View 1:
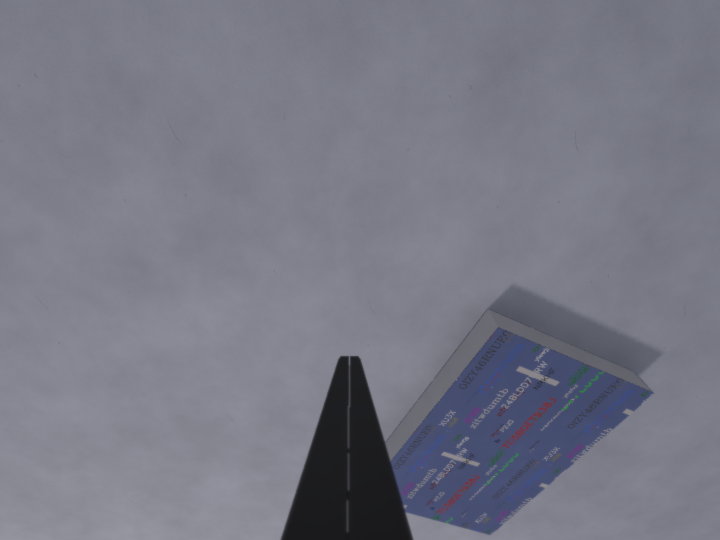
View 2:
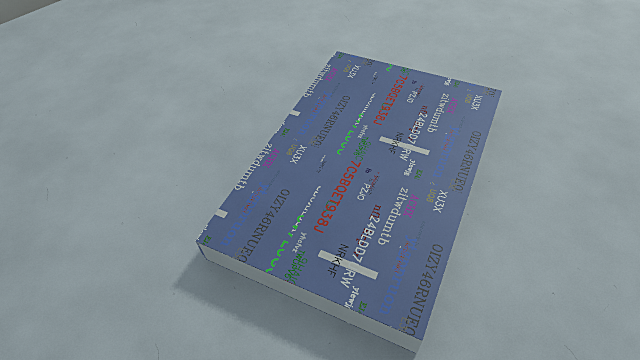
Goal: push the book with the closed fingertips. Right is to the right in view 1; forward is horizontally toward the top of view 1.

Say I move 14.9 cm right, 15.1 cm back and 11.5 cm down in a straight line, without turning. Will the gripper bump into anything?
No.
